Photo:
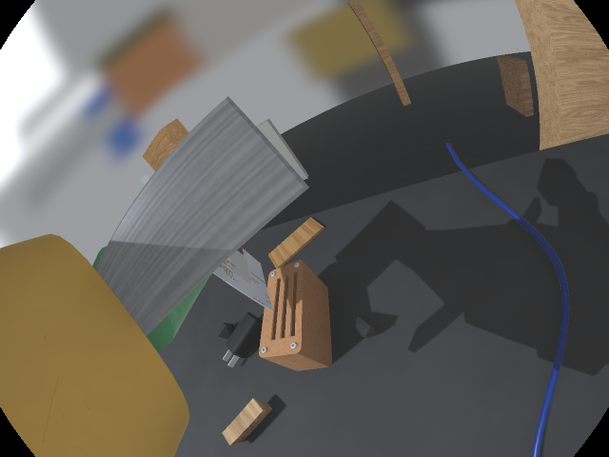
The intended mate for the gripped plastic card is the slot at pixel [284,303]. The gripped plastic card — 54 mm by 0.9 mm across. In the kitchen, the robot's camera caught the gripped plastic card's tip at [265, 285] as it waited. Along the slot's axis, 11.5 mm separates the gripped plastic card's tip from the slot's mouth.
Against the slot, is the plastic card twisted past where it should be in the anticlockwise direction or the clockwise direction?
anticlockwise
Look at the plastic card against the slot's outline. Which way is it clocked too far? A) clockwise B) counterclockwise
B
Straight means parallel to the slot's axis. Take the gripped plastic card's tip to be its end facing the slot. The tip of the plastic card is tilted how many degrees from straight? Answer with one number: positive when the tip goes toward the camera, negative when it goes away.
-2.3°
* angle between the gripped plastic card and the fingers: 61.6 degrees
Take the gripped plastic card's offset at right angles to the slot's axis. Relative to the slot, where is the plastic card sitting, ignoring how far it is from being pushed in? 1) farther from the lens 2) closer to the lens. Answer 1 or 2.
1
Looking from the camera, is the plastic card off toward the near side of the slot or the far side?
Far side
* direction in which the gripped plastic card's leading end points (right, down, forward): [0.52, 0.61, 0.59]
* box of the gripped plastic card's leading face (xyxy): [260, 264, 273, 310]
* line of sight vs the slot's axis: 46.5 degrees
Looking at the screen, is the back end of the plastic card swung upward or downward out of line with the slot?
downward
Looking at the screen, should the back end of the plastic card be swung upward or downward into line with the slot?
upward
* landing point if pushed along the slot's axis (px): [274, 292]
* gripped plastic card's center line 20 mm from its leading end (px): [248, 272]
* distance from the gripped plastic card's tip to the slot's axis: 18.4 mm
